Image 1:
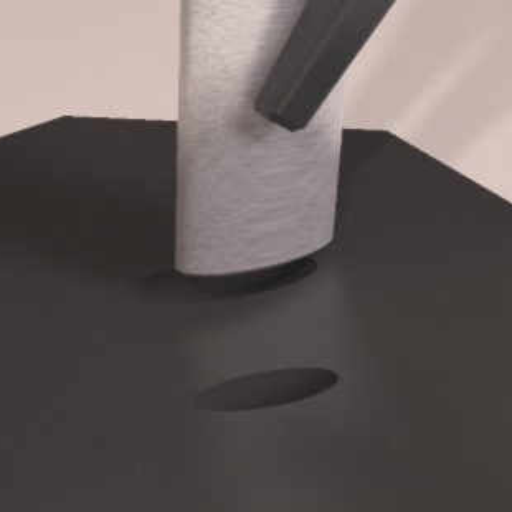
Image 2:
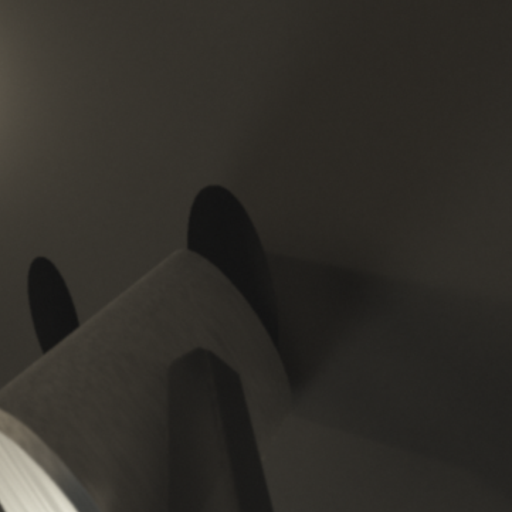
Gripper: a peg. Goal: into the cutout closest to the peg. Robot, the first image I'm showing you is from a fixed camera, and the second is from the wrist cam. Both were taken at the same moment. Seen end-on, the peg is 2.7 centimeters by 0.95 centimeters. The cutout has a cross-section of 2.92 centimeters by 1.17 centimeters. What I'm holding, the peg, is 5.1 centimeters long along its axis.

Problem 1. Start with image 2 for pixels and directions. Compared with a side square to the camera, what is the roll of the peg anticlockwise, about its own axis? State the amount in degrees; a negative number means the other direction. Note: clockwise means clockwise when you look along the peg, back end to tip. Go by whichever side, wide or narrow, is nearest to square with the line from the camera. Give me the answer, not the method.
-20
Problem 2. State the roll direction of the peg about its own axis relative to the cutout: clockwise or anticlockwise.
Anticlockwise
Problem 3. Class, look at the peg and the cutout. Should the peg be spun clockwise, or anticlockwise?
clockwise
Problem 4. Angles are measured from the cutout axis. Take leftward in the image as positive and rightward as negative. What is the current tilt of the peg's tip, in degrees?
3°
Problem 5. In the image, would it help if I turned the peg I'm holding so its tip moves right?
Yes
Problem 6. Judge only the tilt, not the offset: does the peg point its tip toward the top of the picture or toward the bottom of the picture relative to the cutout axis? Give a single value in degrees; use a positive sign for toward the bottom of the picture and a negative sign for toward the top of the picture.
-7
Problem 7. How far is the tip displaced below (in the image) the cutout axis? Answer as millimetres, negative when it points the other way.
5.0
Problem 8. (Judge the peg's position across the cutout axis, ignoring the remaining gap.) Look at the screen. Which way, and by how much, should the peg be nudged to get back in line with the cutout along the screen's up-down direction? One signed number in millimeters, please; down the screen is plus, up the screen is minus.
-5.0 mm
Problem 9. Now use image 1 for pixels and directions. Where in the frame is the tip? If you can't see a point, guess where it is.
(255, 257)
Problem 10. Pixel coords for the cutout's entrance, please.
(223, 278)
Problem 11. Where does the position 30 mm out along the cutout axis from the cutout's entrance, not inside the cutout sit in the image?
(205, 97)
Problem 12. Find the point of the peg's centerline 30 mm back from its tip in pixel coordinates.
(265, 70)
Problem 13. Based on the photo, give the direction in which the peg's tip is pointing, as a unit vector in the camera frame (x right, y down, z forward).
[-0.12, 0.80, 0.58]
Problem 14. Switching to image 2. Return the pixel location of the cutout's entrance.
(232, 290)
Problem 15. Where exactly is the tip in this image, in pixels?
(233, 332)
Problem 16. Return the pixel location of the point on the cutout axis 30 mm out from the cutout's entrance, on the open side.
(137, 346)
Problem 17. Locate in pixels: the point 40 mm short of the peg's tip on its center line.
(111, 477)
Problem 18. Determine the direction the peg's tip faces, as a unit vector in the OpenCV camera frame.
[0.40, -0.39, 0.83]
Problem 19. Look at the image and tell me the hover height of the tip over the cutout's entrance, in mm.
2.8 mm
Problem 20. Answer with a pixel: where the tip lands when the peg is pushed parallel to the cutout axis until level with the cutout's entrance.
(240, 327)
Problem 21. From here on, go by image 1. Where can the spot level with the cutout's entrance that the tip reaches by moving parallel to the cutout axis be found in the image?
(257, 272)
